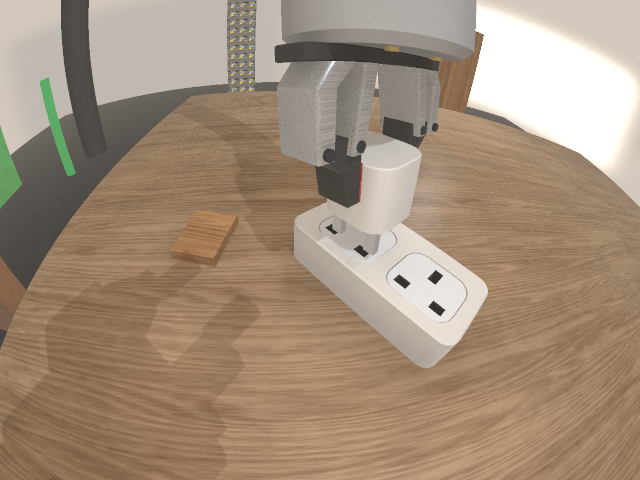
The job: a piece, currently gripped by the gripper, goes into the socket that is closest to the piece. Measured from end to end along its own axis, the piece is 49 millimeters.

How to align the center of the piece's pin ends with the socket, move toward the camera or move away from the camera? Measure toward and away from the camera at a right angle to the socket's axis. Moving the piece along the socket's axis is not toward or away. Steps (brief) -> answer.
Tip at [365, 232], socket at [358, 232]
Gap along the axis ≈ 5.8 mm
Pushed straight in, it lands at [363, 240]
Its miss has a component of 5.9 px toward the camera
Scale that way ≈ 1.15 px/mm
Offset = 5.9 / 1.15 = 5.1 mm
So: away
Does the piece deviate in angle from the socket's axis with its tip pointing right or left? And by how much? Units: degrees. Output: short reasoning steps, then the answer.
Tip at [365, 232]
30 mm back along its center line: [371, 184]
If it were straight, that would be at [377, 184]
The difference has a component of 5.8 px left
At about 2.11 px/mm, that's 5.8 / 2.11 = 2.7 mm
Its top leans asin(2.7 / 30) = 5° that way, so its tip points right
So: 5° right
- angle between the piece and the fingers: 6°
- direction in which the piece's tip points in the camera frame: [0.02, 0.72, 0.69]
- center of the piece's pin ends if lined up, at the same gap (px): [360, 224]
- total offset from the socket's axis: 6.5 mm
